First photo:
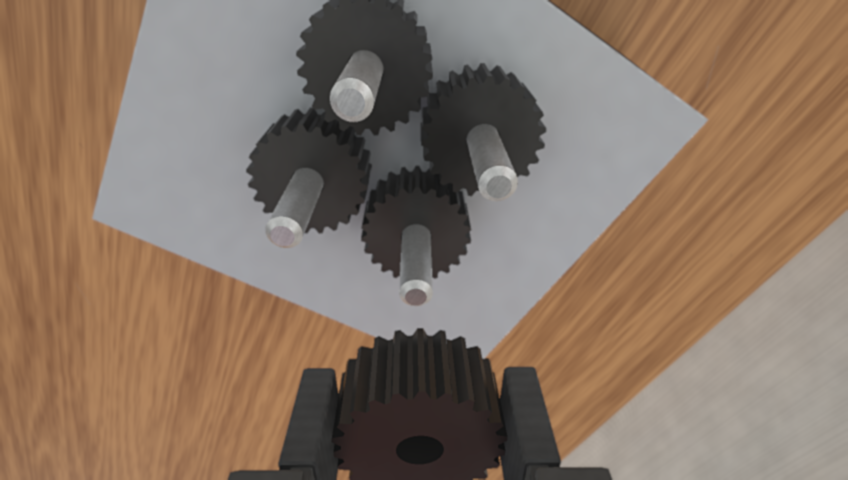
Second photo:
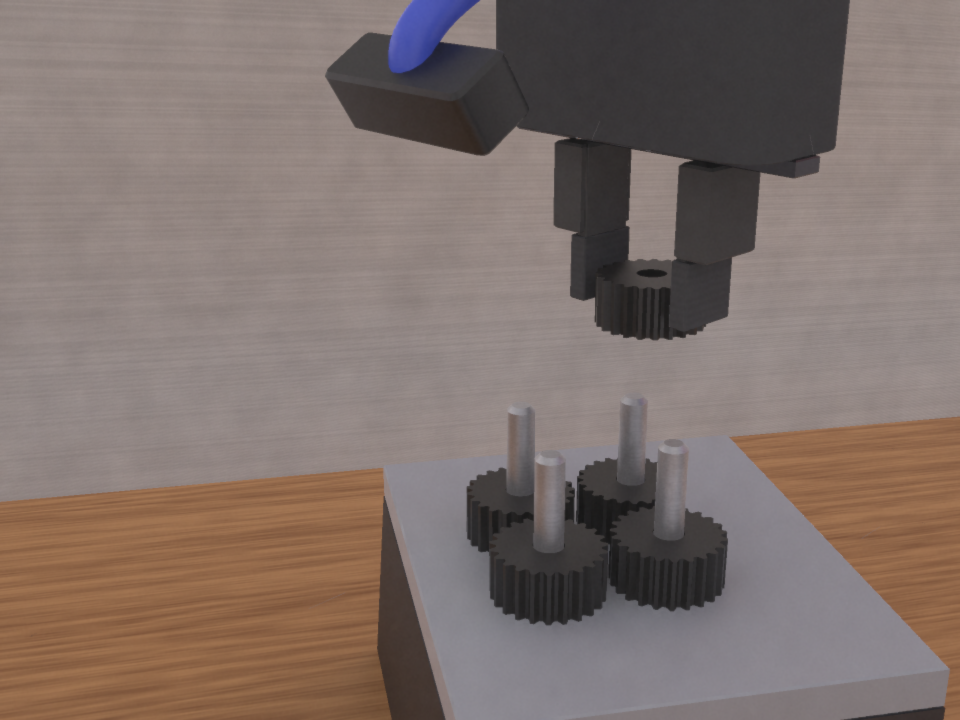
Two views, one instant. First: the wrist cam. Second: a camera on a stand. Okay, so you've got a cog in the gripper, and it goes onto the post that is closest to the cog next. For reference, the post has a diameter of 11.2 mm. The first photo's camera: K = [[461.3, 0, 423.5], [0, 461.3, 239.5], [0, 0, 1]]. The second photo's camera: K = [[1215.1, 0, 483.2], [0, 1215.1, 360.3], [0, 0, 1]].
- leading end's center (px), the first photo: (418, 384)
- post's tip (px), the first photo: (415, 297)
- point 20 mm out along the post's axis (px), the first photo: (415, 341)
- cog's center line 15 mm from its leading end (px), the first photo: (419, 431)
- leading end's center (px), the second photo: (650, 322)
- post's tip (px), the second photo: (634, 395)
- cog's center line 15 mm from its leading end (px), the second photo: (651, 286)
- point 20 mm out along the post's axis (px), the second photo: (636, 348)
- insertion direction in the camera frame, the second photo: [0.00, 0.94, 0.35]
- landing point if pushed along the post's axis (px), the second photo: (647, 389)
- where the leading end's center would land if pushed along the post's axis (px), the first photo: (418, 317)

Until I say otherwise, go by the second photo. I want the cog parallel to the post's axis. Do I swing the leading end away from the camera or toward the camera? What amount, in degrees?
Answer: away, 0.7°

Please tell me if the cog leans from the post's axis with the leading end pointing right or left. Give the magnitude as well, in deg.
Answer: right, 0.7°

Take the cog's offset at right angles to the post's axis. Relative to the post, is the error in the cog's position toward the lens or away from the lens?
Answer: Away from the lens

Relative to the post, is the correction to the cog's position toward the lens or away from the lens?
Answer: Toward the lens

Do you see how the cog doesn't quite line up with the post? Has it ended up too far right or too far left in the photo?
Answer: It's ended up too far right.

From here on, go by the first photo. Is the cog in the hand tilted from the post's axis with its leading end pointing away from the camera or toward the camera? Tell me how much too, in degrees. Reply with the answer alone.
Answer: toward, 0.1°
